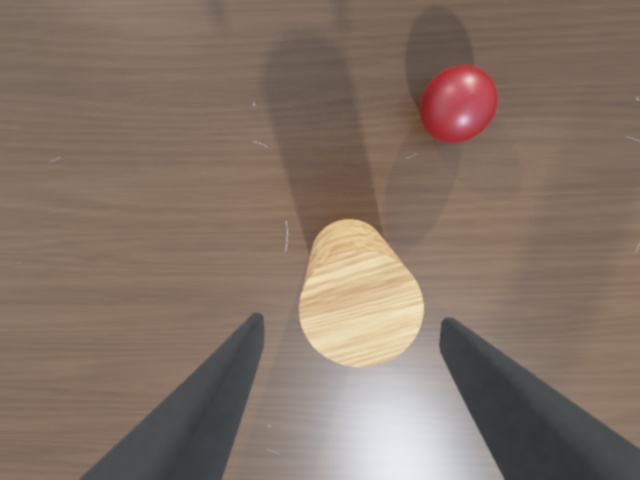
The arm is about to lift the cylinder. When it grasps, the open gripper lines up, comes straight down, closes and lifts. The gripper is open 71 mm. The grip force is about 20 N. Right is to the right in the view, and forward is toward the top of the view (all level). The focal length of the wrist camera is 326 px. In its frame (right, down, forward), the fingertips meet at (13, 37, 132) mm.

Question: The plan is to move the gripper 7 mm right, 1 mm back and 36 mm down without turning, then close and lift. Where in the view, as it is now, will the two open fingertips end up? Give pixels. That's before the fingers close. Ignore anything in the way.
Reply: (291, 298) and (430, 301)

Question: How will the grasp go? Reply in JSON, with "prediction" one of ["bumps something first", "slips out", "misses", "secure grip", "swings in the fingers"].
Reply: {"prediction": "secure grip"}
